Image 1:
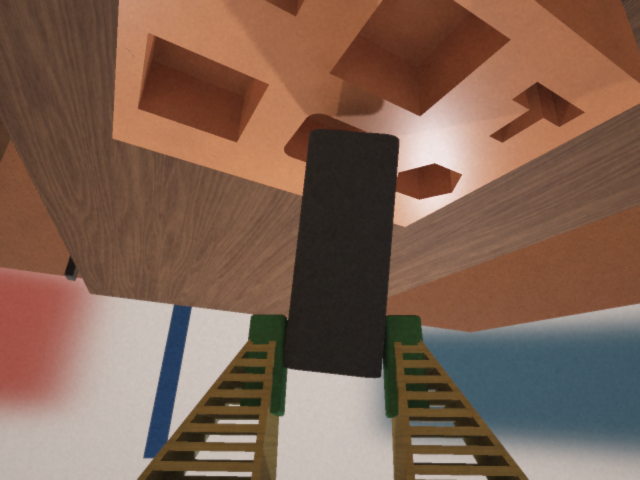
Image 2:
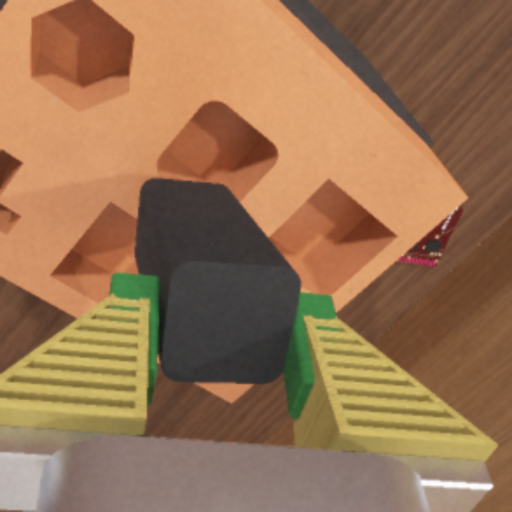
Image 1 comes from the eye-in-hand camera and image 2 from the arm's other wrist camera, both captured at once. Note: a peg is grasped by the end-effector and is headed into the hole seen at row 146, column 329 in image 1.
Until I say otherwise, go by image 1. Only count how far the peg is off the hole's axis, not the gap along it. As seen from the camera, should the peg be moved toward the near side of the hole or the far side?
far

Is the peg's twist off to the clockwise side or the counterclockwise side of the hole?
counterclockwise

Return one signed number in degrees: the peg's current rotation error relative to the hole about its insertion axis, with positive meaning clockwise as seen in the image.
-31

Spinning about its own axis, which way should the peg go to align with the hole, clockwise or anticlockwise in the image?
It should go clockwise.

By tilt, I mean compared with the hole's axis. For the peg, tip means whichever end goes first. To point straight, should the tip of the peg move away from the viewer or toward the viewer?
away

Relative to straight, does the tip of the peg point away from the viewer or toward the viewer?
toward

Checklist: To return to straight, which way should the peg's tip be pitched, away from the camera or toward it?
The tip should be pitched 14° away from the camera.

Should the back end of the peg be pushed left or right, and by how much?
Right, 3°

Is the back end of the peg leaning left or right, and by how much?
Left, 3°

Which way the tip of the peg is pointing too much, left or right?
It points too much to the right.

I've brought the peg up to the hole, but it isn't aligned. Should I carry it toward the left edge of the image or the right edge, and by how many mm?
The left edge, 8.5 mm

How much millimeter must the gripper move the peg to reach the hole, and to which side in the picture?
8.5 mm to the left
